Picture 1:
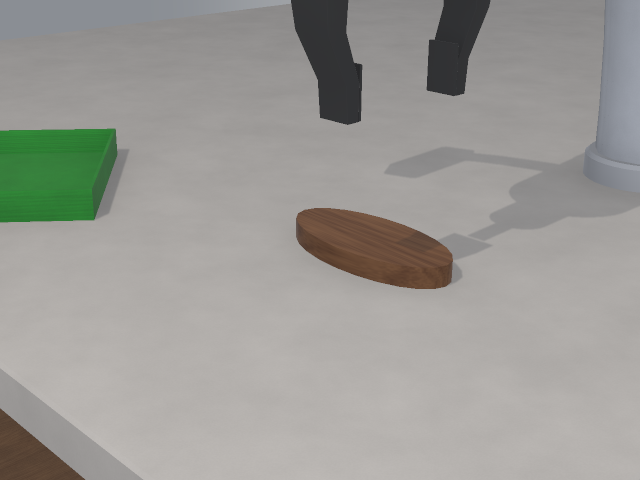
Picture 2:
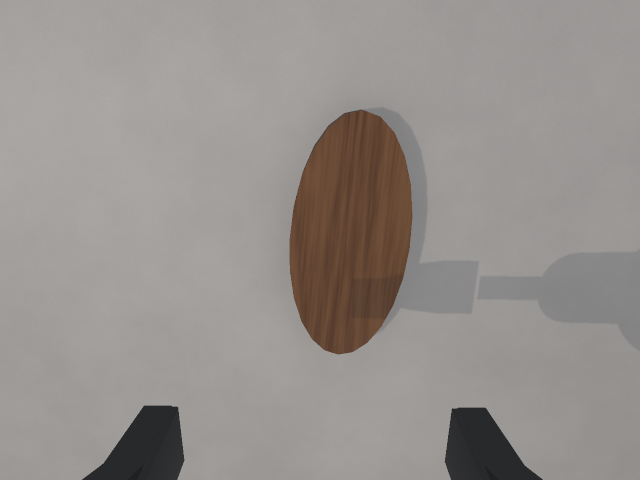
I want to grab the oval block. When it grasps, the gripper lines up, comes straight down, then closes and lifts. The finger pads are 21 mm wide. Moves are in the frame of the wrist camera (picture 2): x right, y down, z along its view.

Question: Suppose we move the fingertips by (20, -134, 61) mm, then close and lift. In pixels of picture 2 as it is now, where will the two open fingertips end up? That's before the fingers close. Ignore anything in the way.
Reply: (270, 75) and (451, 77)

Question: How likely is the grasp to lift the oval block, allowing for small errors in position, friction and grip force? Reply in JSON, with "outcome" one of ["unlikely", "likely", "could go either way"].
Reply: {"outcome": "unlikely"}

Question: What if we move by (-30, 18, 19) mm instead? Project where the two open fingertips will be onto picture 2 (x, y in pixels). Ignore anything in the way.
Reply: (115, 458) and (347, 459)

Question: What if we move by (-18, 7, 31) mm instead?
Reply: (162, 414) and (377, 415)

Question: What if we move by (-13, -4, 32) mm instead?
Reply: (175, 383) and (388, 385)

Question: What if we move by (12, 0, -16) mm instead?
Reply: (207, 460) and (510, 462)

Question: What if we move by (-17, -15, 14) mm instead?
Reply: (144, 369) and (384, 370)

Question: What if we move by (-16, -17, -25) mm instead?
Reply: (81, 410) and (412, 412)
